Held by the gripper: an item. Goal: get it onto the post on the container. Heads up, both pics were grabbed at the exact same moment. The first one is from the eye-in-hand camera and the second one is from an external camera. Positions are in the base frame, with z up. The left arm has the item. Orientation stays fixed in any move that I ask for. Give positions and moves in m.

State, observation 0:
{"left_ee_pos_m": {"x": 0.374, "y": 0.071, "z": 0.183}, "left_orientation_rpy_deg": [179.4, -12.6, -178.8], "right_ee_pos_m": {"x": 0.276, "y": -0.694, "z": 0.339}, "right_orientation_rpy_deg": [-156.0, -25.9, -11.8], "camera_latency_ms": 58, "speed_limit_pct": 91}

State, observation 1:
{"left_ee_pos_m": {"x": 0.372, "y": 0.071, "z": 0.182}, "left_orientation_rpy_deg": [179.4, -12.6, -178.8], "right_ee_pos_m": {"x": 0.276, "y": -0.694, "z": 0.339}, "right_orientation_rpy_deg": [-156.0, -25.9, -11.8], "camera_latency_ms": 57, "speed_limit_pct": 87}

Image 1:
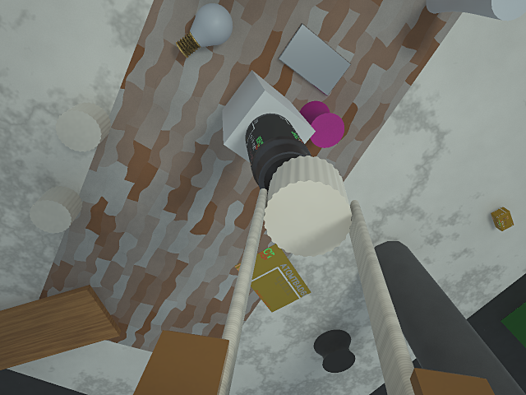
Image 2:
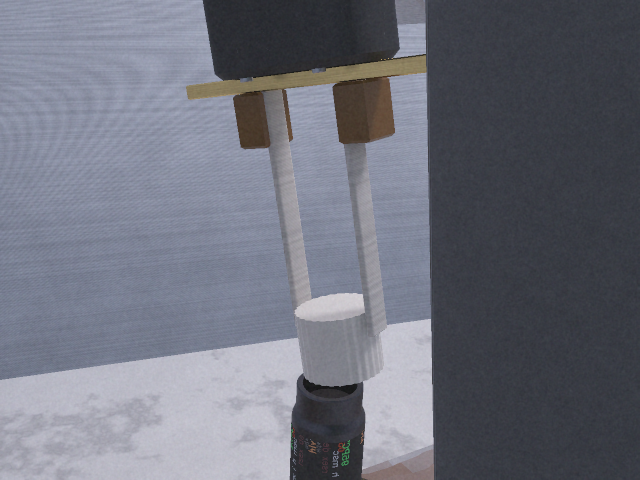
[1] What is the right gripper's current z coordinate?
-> 0.339 m

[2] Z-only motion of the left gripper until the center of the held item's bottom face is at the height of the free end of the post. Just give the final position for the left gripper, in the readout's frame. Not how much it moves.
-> {"x": 0.372, "y": 0.071, "z": 0.172}

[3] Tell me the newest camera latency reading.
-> 57 ms

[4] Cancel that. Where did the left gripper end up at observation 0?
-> {"x": 0.374, "y": 0.071, "z": 0.183}
